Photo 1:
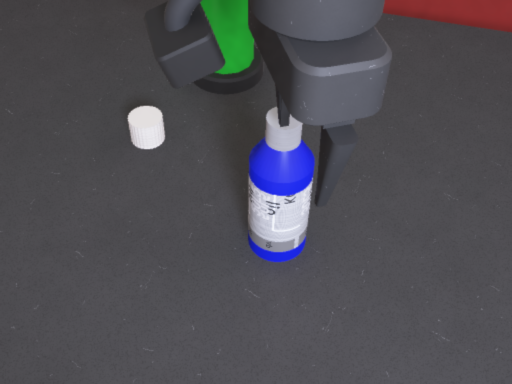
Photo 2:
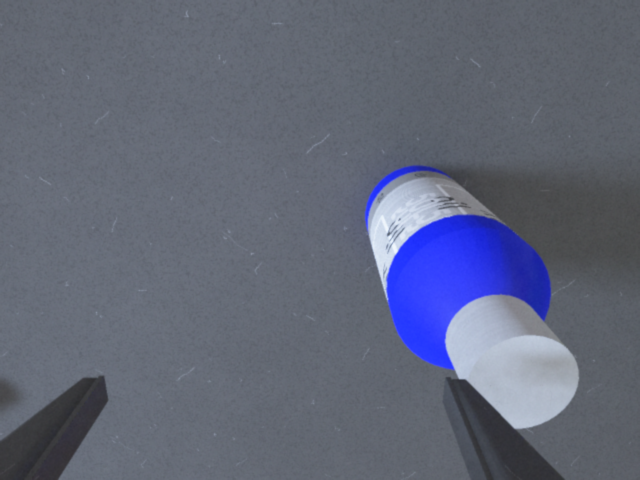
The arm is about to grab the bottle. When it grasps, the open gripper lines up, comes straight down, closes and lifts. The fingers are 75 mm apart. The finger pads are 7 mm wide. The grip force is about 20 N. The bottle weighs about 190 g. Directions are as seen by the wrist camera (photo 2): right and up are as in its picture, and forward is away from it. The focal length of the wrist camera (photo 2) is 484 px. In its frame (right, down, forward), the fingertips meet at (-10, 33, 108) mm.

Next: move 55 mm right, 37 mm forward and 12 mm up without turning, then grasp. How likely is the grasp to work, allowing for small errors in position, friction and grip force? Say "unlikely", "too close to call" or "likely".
too close to call

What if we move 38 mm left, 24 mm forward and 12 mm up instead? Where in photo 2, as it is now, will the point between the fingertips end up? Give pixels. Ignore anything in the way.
(144, 317)

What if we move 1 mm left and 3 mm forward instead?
(272, 383)

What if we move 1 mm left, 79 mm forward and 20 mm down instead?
(292, 377)

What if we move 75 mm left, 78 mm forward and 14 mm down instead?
(98, 363)

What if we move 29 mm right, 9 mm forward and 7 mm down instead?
(398, 404)
